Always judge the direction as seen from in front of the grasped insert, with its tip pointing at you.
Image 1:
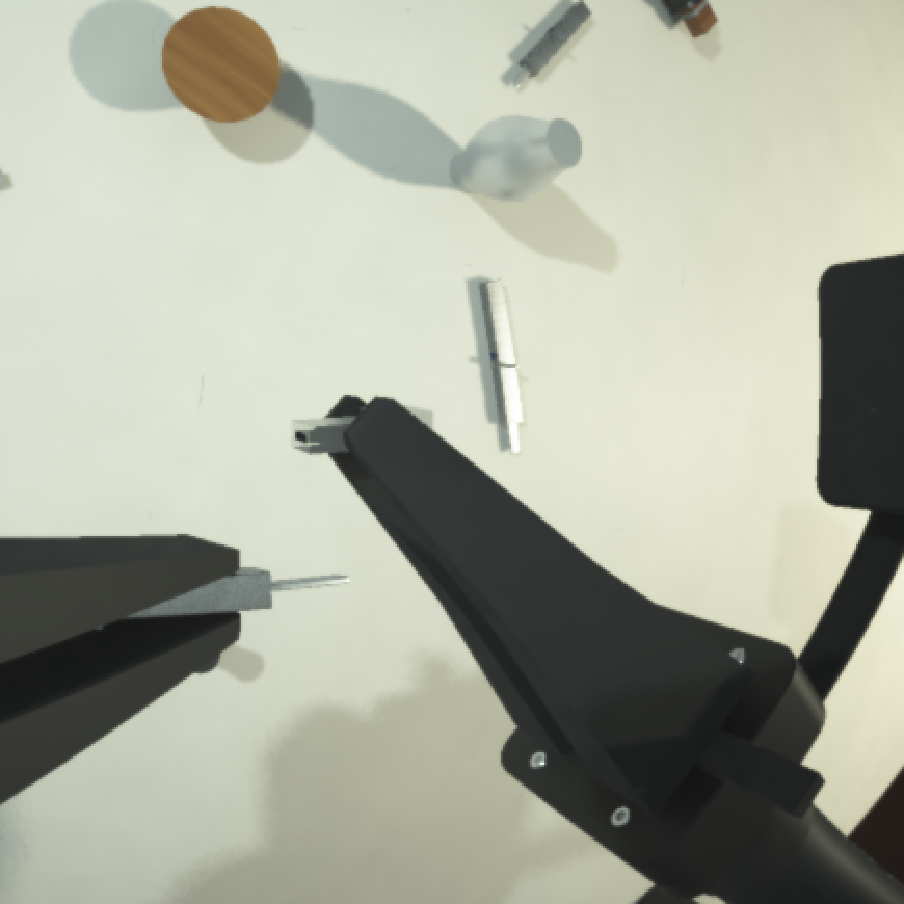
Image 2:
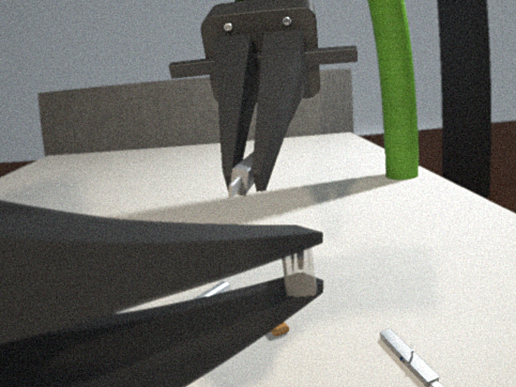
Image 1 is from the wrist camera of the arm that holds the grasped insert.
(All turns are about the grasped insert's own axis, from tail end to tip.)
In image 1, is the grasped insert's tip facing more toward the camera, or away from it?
Away
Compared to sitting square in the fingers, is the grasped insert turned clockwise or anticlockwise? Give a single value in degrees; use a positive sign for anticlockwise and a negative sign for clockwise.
-13.7
